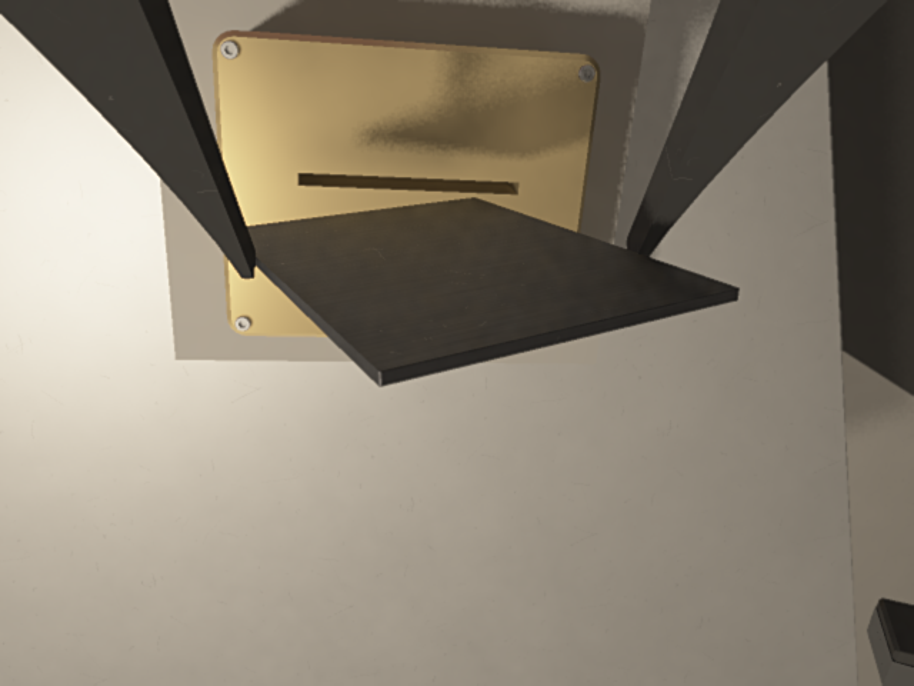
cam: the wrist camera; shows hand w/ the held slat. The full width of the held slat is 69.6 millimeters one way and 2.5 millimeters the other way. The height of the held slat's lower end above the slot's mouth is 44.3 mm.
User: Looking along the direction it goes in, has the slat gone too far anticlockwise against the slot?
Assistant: Yes
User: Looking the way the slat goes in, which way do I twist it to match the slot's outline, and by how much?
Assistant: Clockwise, 5°
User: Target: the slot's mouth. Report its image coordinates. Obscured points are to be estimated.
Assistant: [410, 184]
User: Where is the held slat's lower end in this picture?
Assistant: [360, 216]
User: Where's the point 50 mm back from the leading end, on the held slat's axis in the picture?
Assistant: [450, 262]
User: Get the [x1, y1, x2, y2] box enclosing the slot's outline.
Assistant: [297, 172, 519, 195]
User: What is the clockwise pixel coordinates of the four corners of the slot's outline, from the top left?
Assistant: [297, 172], [519, 182], [518, 195], [297, 185]
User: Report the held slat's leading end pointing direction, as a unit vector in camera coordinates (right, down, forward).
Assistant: [-0.48, -0.33, 0.81]
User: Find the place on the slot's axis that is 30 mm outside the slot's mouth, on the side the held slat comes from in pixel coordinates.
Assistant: [417, 203]
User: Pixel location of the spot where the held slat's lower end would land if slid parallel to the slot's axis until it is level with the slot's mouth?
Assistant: [360, 185]
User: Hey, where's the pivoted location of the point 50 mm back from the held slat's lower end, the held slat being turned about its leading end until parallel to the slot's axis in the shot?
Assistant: [360, 271]
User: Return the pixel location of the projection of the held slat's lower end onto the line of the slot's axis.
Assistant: [421, 214]
